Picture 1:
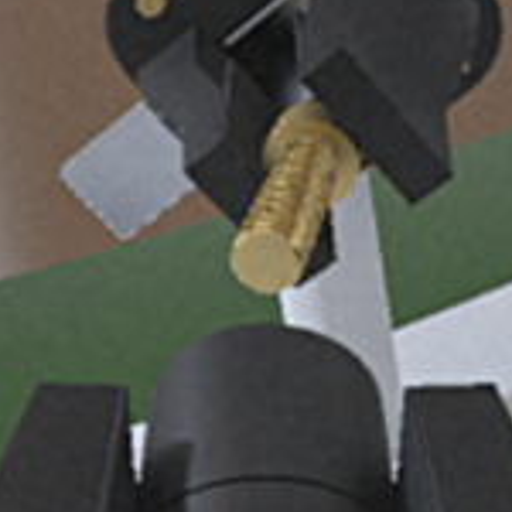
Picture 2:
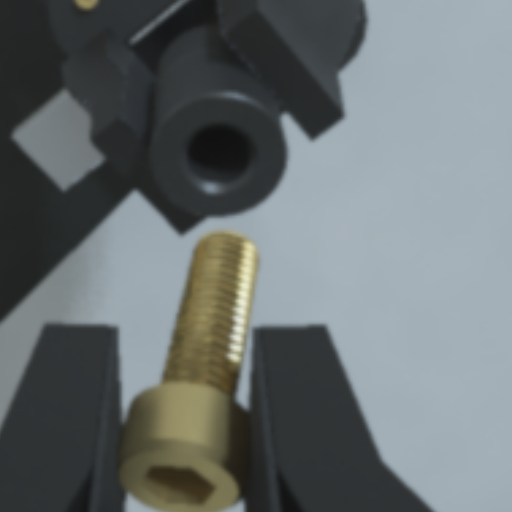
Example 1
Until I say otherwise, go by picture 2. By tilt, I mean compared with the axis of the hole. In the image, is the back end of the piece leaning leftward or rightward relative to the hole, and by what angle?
Leftward, 10°
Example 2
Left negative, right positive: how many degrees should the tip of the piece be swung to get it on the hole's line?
-10°
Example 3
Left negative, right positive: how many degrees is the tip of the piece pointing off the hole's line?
10°
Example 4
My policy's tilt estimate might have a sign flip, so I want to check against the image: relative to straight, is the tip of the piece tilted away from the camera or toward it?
The tip is tilted toward the camera.
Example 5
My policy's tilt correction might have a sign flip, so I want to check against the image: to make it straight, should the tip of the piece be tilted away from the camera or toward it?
The tip should be tilted away from the camera.
